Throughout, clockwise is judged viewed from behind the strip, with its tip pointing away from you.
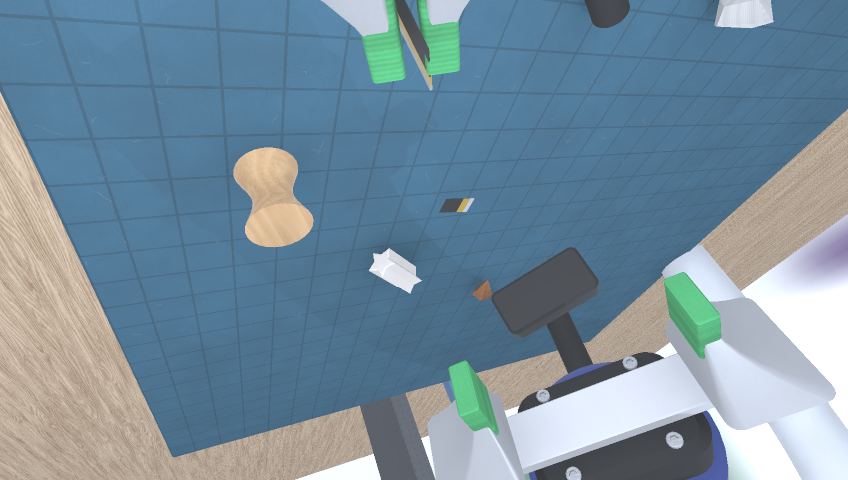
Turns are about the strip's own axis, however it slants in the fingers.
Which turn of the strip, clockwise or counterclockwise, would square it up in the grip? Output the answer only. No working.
Clockwise

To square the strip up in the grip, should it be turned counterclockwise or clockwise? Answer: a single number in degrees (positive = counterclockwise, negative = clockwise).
-18.6
